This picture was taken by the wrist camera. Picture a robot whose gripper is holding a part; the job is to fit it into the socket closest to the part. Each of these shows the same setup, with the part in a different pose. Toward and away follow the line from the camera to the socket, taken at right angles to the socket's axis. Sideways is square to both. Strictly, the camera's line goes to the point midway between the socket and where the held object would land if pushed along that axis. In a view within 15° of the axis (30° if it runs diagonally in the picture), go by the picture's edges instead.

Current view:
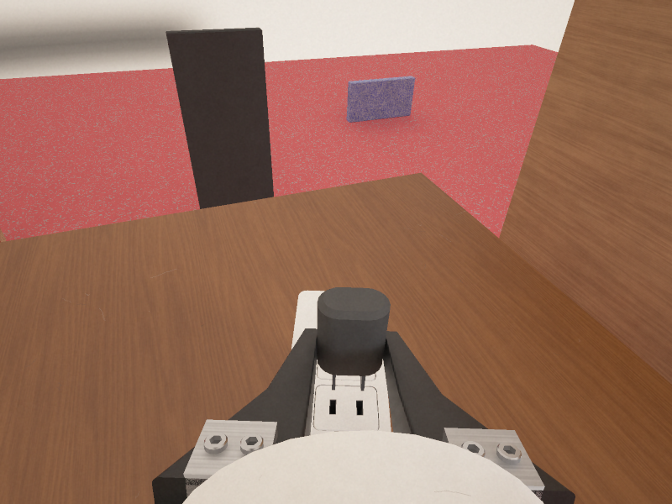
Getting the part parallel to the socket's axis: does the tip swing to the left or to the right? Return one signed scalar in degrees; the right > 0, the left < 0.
0
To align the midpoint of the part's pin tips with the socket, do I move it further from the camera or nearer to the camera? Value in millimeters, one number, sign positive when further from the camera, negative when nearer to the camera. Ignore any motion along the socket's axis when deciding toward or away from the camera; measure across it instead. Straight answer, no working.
0
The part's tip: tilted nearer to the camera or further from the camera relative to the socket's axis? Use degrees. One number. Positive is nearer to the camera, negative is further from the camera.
0
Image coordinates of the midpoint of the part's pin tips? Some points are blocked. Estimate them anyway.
x=347, y=384
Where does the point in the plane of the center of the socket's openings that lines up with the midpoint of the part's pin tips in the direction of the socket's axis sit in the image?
x=346, y=407

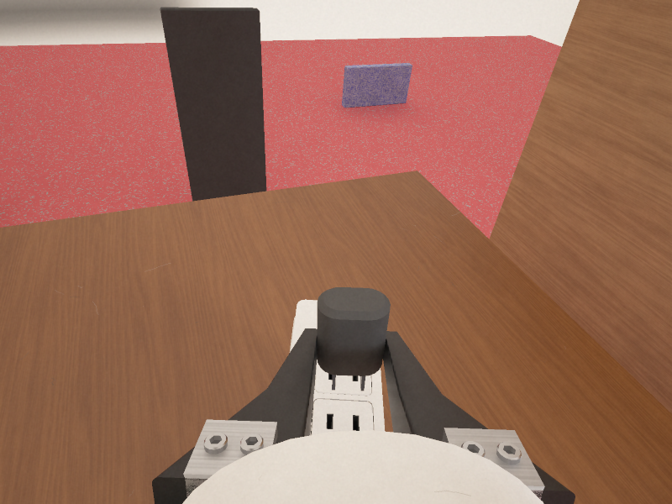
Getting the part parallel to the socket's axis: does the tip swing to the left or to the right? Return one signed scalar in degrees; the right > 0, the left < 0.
-3
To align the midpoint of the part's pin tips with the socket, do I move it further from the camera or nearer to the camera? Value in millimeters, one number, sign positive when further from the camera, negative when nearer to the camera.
-2
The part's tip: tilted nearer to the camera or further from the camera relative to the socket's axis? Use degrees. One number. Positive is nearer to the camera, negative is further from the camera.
2
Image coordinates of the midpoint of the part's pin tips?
x=347, y=384
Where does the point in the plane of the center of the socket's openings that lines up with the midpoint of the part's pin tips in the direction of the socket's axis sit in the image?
x=342, y=417

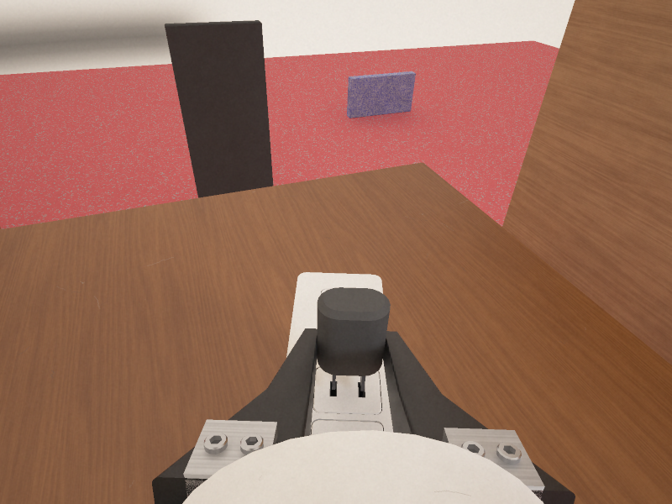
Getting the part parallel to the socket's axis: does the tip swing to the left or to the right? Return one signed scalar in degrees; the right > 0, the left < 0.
0
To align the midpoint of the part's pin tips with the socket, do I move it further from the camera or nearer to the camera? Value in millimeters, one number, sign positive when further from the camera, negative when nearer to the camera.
0
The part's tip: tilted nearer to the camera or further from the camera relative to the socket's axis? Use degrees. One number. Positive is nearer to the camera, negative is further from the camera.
0
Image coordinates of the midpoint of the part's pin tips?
x=347, y=384
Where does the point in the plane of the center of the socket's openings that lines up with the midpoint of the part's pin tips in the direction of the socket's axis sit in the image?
x=347, y=388

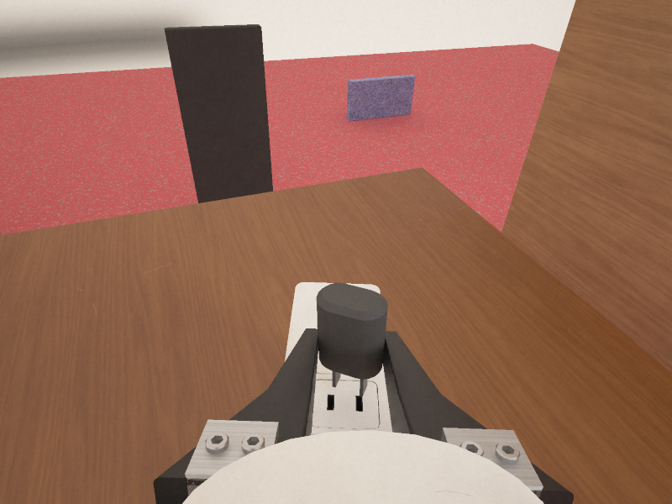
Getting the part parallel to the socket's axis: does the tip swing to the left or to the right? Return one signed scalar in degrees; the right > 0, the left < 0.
-2
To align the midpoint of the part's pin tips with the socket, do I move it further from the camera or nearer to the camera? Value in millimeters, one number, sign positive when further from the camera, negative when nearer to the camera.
-4
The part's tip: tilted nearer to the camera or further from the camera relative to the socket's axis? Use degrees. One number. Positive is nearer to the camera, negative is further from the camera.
2
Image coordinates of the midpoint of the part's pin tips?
x=349, y=386
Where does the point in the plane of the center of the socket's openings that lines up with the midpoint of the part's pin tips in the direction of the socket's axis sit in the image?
x=349, y=394

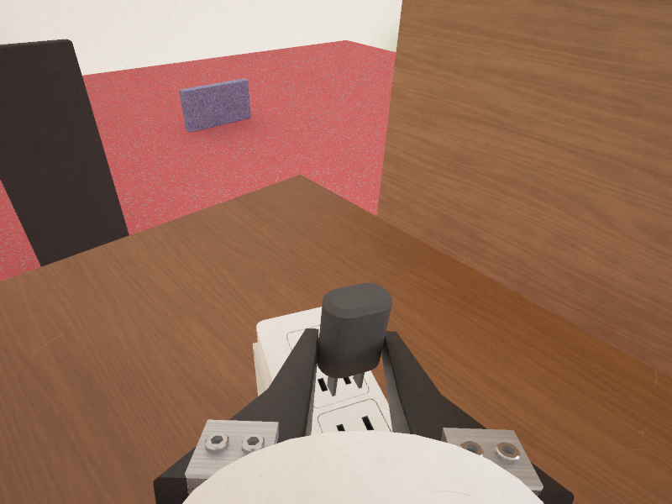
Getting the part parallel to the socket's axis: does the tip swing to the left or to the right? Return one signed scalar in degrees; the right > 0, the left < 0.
2
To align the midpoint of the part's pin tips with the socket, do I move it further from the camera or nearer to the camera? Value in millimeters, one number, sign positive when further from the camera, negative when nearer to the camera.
-6
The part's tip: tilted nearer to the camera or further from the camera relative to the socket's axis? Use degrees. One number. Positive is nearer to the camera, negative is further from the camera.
3
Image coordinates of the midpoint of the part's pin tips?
x=344, y=387
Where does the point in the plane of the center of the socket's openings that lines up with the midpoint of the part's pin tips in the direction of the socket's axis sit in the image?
x=341, y=414

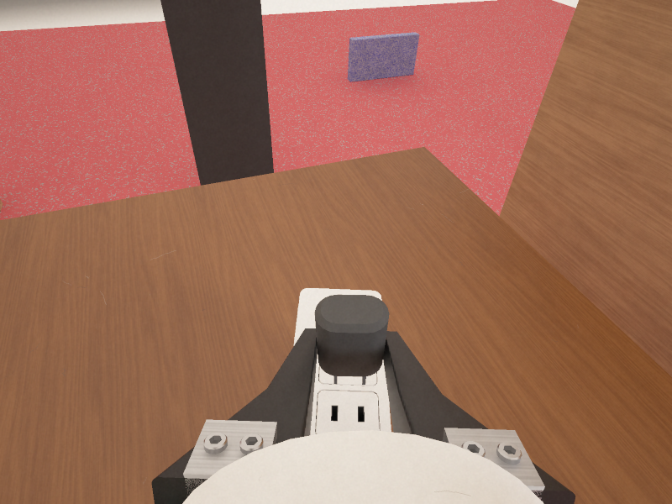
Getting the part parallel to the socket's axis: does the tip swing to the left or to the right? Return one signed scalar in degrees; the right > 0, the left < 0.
-2
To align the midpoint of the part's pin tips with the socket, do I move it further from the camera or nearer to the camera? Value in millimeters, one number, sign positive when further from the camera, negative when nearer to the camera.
-6
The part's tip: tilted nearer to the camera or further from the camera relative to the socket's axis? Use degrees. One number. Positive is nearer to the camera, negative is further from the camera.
-4
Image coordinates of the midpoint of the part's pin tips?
x=349, y=378
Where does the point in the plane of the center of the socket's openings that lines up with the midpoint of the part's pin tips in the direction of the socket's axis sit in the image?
x=347, y=401

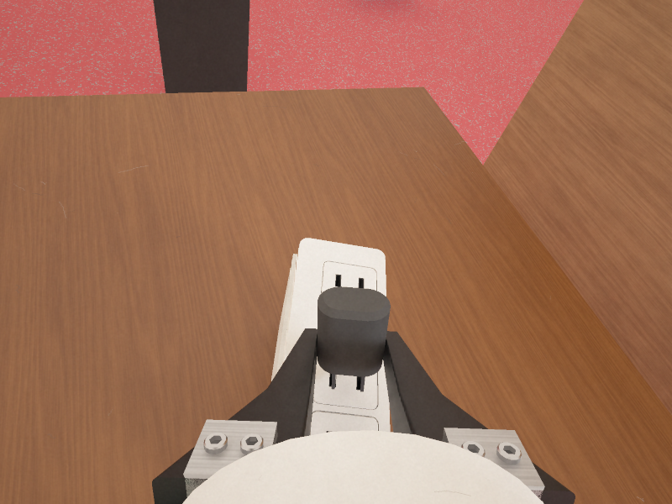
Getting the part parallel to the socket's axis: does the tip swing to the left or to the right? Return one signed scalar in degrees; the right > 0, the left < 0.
-16
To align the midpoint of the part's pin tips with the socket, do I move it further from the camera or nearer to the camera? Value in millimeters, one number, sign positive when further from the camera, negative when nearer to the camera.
3
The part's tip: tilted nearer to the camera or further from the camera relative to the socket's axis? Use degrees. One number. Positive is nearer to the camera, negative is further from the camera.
9
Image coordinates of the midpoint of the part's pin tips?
x=347, y=384
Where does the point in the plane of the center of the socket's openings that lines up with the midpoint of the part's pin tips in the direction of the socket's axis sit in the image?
x=345, y=388

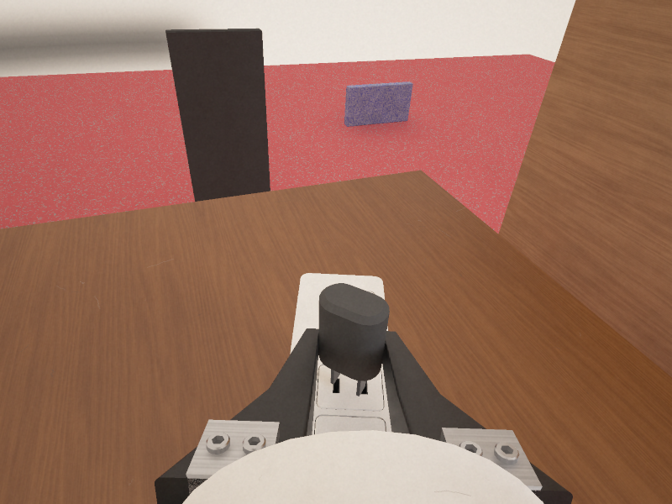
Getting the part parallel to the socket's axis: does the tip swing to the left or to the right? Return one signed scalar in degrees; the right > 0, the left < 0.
-1
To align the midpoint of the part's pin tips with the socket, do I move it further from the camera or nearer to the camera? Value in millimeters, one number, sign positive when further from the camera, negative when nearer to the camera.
3
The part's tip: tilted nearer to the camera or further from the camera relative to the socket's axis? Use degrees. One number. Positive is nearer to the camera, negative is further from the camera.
-1
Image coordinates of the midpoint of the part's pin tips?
x=347, y=384
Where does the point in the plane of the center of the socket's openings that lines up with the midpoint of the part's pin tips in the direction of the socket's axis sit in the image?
x=347, y=391
